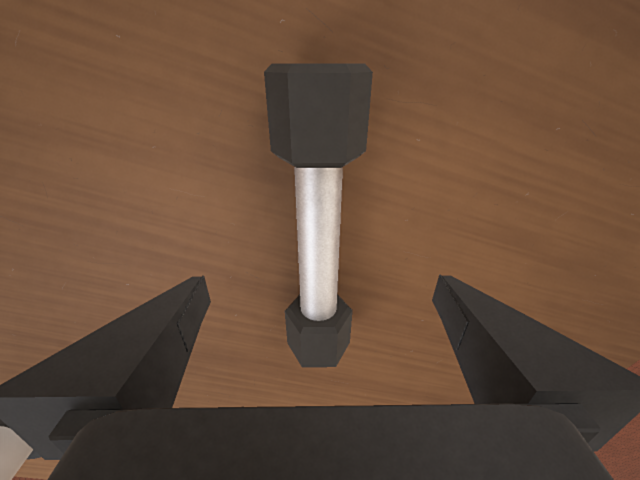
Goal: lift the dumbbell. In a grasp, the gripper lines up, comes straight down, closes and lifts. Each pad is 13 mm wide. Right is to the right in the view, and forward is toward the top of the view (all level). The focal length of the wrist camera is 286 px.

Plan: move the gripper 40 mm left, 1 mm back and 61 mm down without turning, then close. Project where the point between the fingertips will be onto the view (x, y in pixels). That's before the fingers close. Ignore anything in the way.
(249, 218)

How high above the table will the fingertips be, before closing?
14 mm

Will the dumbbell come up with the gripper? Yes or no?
No
